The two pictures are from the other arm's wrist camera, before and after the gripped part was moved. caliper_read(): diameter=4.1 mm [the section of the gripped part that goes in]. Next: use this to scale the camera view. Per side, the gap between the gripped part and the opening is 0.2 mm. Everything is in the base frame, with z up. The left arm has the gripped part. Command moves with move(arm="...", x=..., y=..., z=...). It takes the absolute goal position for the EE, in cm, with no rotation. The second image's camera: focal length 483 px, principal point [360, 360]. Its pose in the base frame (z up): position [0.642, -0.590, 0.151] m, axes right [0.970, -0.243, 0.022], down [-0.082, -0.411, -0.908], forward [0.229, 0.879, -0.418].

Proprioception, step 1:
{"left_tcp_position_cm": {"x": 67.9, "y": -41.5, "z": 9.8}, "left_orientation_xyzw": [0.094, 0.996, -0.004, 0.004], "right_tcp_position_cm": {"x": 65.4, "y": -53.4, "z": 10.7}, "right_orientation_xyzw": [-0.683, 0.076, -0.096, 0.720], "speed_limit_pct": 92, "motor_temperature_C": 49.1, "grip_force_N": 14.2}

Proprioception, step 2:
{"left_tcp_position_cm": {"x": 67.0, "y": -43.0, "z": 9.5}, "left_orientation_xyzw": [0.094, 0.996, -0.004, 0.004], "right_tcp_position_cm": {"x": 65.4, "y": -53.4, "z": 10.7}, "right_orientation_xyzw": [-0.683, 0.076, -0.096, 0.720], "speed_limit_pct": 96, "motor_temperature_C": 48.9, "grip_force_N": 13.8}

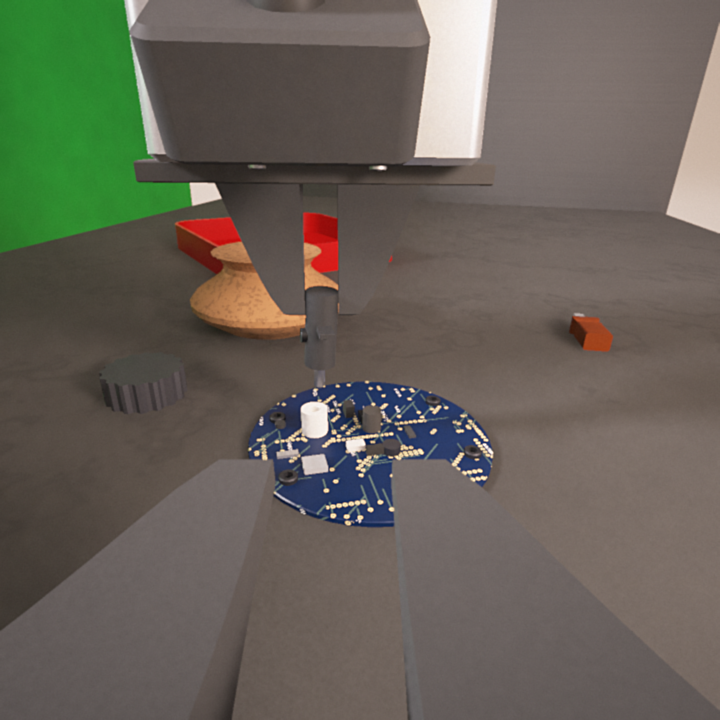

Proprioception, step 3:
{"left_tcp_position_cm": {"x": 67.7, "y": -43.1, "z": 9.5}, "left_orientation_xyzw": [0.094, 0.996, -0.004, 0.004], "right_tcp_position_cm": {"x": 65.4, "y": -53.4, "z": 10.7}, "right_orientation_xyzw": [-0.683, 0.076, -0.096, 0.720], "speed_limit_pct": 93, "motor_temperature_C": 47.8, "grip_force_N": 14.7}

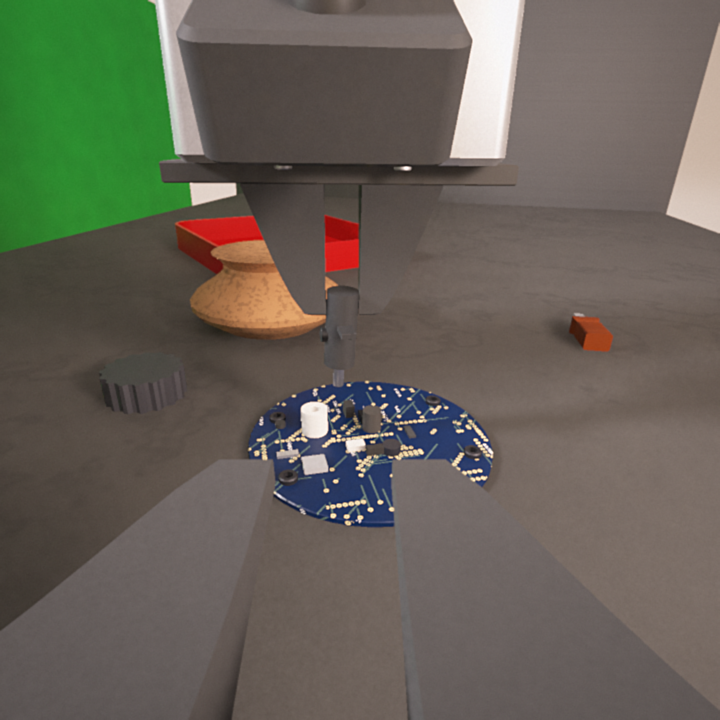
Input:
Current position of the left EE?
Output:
{"x": 67.7, "y": -43.1, "z": 9.5}

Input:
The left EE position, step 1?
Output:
{"x": 67.9, "y": -41.5, "z": 9.8}

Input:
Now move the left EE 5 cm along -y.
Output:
move(arm="left", x=67.7, y=-48.1, z=9.5)
